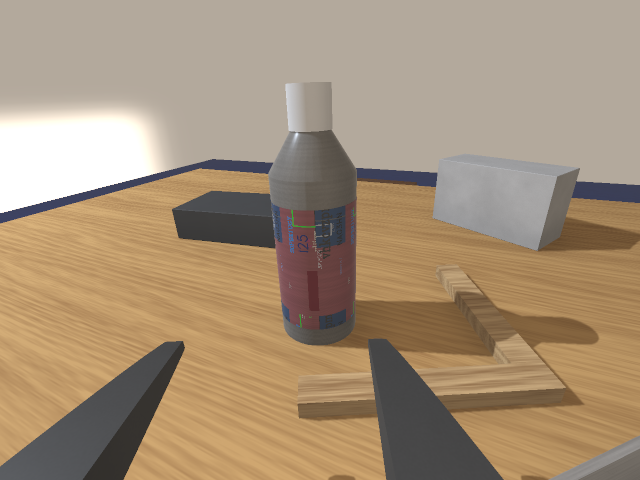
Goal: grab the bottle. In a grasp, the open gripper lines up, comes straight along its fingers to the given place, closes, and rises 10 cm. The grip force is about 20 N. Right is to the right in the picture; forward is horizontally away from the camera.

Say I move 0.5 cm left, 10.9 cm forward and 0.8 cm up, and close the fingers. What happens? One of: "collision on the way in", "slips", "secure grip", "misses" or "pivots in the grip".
collision on the way in

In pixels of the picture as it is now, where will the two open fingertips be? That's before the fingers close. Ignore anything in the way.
(231, 231) and (340, 228)

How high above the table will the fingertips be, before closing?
8.1 cm

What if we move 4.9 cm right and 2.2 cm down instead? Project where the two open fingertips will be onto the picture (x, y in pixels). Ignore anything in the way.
(298, 377) and (474, 376)

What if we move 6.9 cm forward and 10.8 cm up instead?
(191, 76) and (354, 69)

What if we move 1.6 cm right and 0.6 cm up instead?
(217, 332) and (406, 329)

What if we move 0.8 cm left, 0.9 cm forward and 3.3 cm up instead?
(156, 268) and (346, 264)

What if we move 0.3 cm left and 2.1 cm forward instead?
(194, 315) and (356, 312)

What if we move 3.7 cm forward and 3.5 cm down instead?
(220, 345) and (357, 343)

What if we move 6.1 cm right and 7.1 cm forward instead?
(321, 262) and (449, 259)

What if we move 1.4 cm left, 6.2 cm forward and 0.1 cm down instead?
(200, 274) and (331, 271)
